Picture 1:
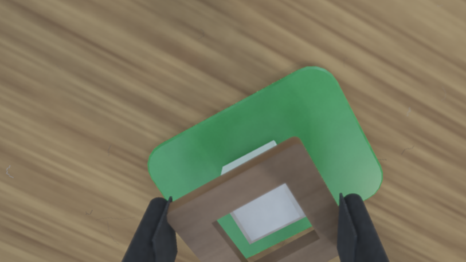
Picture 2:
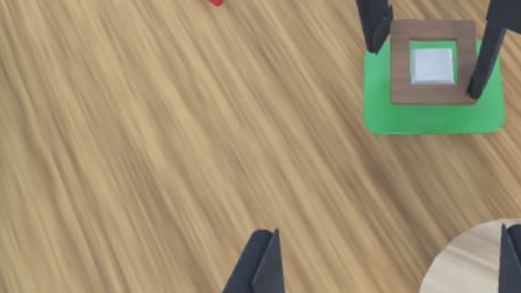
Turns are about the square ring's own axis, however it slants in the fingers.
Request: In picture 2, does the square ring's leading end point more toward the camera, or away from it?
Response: away
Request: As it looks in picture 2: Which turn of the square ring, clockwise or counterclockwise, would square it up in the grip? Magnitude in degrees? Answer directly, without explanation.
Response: clockwise, 27.2°
